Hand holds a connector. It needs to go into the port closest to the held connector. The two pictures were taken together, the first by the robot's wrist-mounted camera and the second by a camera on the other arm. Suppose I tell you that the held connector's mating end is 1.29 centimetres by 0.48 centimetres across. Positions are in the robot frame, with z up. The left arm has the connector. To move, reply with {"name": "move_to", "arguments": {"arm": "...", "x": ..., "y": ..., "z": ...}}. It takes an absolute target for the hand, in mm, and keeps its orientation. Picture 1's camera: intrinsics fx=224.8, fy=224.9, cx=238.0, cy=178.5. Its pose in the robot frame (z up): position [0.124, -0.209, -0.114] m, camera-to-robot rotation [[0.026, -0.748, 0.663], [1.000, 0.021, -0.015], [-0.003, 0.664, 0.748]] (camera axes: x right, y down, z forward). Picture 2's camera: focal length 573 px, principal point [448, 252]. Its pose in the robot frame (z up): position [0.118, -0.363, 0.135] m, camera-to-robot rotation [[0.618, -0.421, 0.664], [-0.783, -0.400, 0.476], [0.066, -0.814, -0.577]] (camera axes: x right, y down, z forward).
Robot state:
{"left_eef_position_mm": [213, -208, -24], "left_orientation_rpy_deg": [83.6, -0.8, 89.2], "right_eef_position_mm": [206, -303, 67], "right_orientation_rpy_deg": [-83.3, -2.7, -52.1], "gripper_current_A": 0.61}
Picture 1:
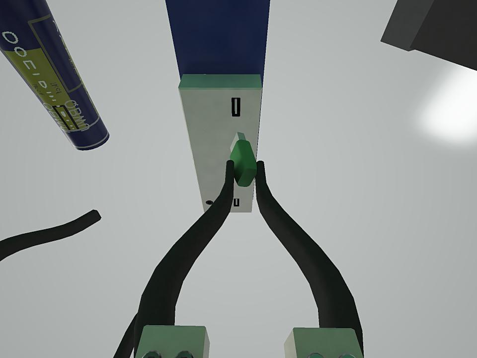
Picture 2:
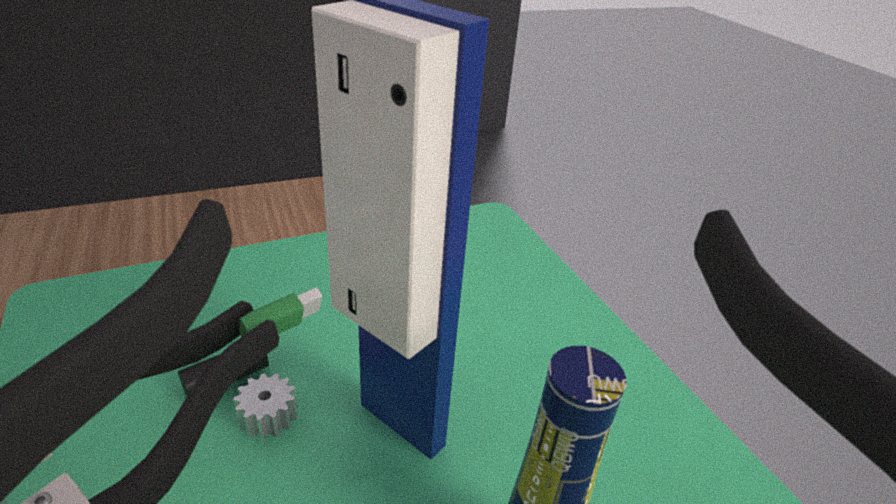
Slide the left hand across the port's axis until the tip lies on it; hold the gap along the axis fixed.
{"name": "move_to", "arguments": {"arm": "left", "x": 213, "y": -209, "z": -36}}
